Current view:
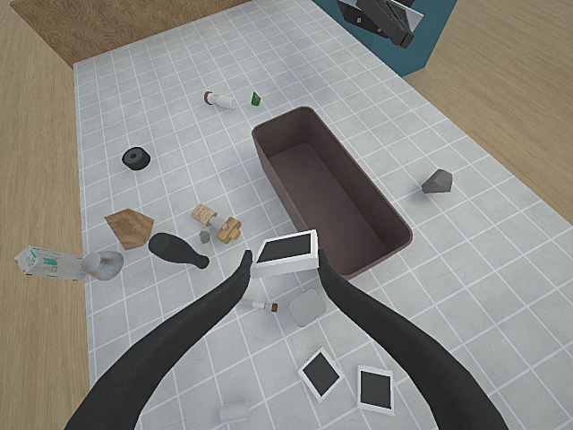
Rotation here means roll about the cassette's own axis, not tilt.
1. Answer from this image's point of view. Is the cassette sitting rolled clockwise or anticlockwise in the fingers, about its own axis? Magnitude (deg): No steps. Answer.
Anticlockwise, 15 degrees
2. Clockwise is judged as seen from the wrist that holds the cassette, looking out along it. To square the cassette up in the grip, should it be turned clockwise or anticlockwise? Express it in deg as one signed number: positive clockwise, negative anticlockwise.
+15
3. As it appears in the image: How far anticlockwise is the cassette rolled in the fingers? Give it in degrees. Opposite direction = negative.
+15
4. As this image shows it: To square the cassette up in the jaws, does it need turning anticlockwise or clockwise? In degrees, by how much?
Clockwise, 15 degrees
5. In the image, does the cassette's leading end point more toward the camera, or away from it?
Away
